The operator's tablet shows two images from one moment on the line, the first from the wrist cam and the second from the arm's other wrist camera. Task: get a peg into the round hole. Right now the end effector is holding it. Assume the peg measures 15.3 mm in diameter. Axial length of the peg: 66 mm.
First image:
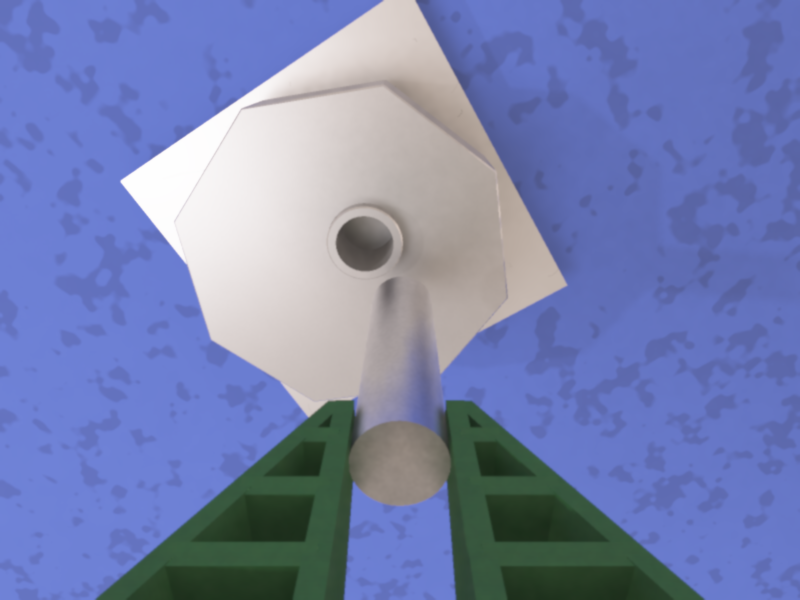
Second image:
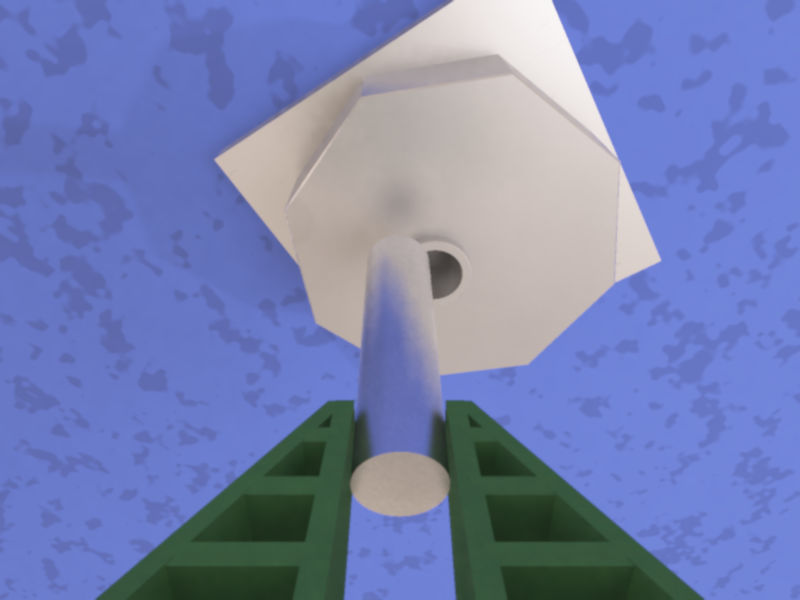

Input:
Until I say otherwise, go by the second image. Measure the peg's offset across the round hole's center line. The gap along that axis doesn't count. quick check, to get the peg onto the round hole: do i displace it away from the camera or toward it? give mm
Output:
away from the camera, 12.2 mm
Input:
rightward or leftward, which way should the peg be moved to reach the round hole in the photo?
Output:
rightward
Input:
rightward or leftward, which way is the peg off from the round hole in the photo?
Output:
leftward
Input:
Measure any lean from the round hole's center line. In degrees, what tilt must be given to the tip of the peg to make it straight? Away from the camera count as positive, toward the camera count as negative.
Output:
+2°
